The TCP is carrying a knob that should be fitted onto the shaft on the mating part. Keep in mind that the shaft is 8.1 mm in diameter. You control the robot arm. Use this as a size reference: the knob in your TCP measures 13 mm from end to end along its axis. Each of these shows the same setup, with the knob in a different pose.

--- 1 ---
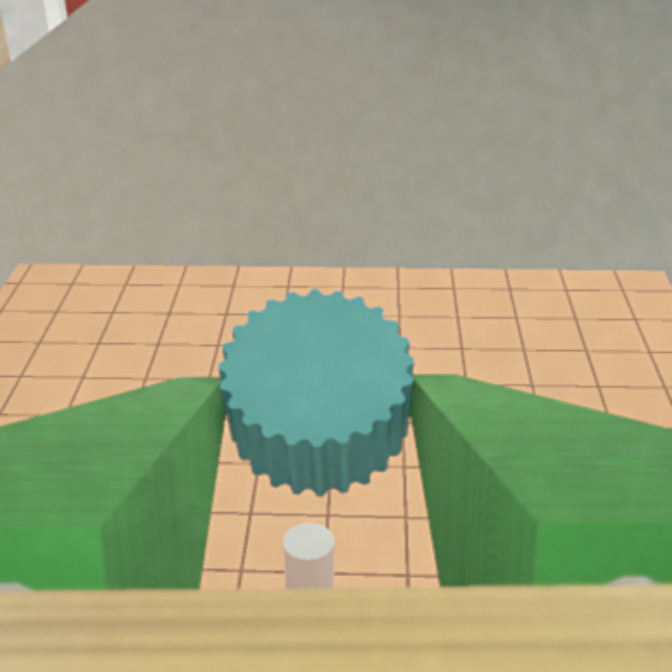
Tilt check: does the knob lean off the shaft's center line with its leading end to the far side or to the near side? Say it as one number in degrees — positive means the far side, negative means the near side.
19
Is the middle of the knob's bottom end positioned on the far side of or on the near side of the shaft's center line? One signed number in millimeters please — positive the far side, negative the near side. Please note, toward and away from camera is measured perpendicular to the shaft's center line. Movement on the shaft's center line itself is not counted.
0.7
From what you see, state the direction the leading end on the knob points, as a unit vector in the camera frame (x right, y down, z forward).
[0.03, 0.57, 0.82]

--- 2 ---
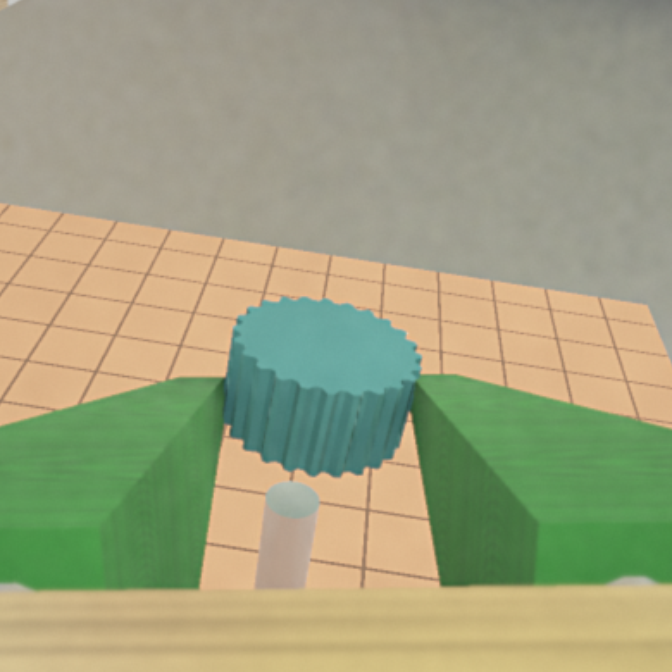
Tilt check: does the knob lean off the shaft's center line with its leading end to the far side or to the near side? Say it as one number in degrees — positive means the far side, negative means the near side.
-3
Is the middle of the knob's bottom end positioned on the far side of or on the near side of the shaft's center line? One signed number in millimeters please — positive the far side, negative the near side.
2.6
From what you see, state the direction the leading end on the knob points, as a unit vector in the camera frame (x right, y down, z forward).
[-0.18, 0.83, 0.53]

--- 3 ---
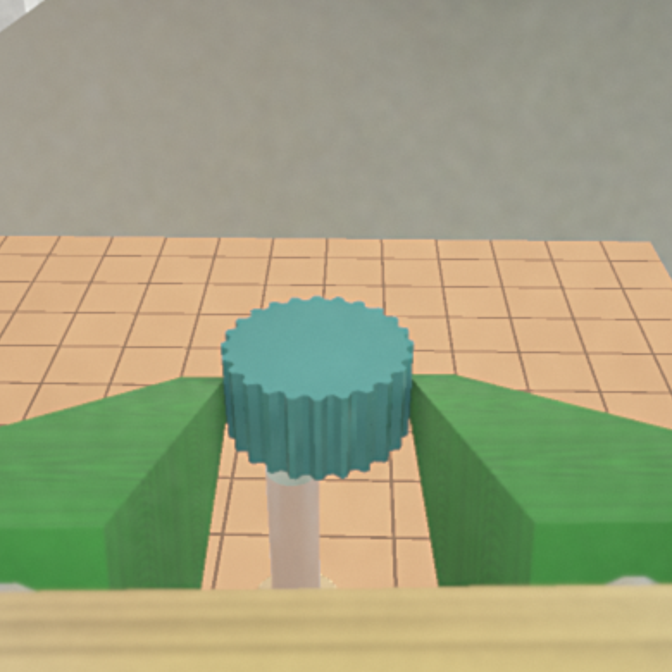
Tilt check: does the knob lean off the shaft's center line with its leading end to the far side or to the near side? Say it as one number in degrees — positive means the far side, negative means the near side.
0
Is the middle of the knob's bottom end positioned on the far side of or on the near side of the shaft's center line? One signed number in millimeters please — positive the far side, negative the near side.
-1.9
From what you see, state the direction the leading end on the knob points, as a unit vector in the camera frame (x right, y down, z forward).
[0.01, 0.81, 0.59]

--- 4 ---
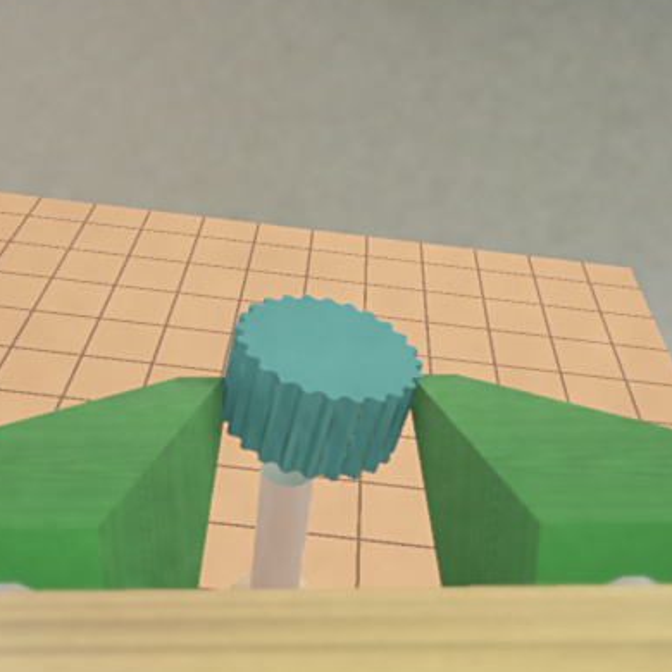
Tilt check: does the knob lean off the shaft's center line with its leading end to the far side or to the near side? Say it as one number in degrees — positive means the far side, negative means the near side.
-2
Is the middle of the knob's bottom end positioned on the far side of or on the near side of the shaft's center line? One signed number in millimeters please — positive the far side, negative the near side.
0.3
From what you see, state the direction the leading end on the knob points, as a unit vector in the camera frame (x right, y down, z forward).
[-0.23, 0.80, 0.55]

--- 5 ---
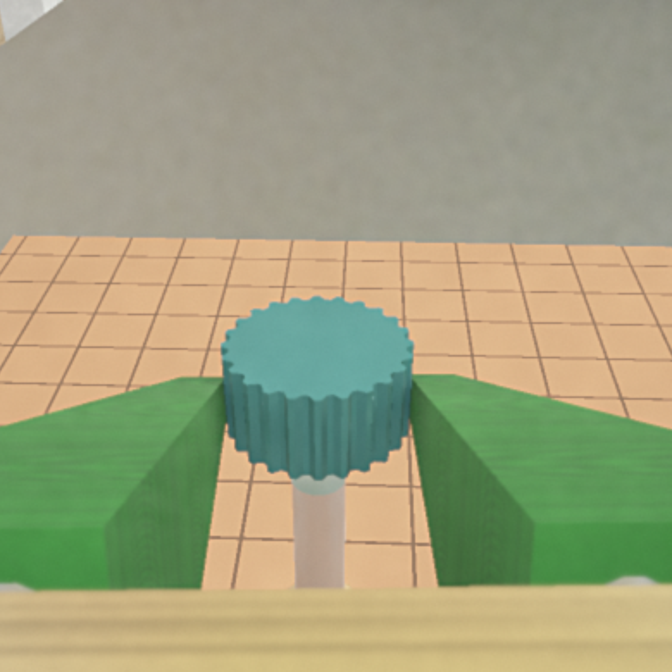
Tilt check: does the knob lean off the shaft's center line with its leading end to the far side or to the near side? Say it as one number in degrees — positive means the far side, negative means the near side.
0
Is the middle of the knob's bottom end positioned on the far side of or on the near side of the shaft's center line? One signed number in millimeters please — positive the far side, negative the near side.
0.0
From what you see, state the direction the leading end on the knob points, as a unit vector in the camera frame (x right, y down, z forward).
[0.01, 0.81, 0.59]

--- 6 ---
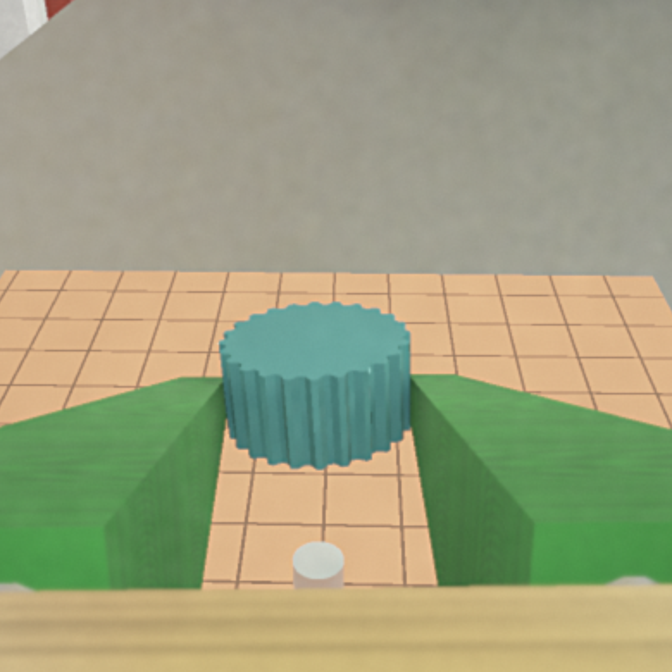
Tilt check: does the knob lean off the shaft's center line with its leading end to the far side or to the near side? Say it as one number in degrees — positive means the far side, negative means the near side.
-8
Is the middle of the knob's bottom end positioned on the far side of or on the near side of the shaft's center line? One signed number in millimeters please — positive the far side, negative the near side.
1.4
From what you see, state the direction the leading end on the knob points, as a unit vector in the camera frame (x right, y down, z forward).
[0.06, 0.89, 0.46]

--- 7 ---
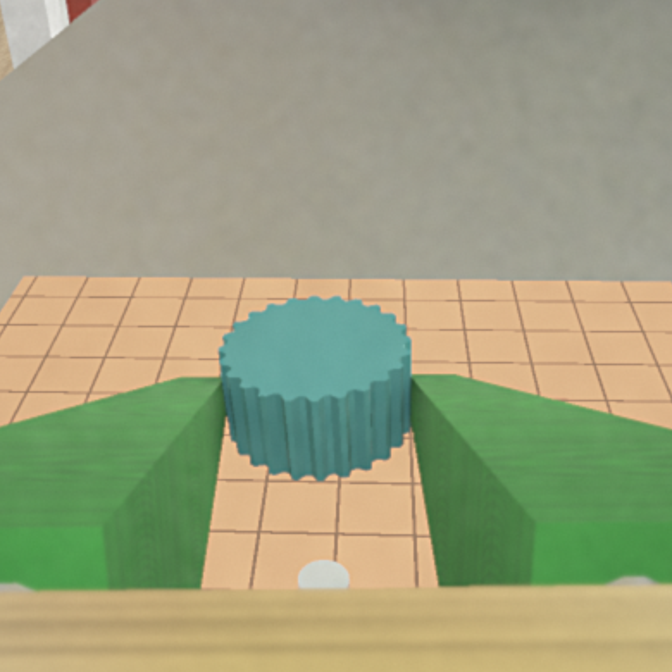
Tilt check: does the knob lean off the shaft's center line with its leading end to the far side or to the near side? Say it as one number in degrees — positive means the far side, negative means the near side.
0
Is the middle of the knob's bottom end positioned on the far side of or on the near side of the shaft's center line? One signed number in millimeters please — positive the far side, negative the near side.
3.5
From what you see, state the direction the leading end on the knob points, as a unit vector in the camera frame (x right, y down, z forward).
[0.06, 0.81, 0.59]

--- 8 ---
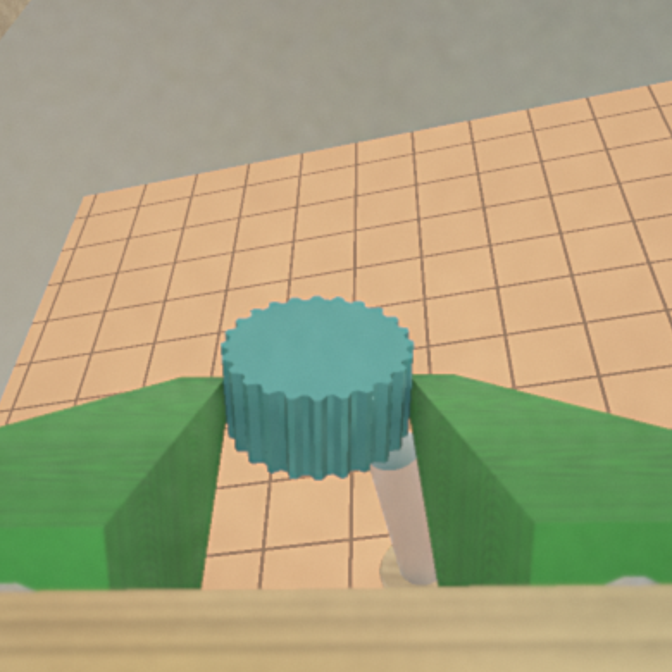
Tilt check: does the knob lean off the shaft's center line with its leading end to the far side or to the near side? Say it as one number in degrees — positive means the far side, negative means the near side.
-5
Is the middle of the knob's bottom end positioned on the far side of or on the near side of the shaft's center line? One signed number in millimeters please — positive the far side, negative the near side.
1.8
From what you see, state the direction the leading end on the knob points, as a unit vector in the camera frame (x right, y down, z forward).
[0.01, 0.81, 0.59]
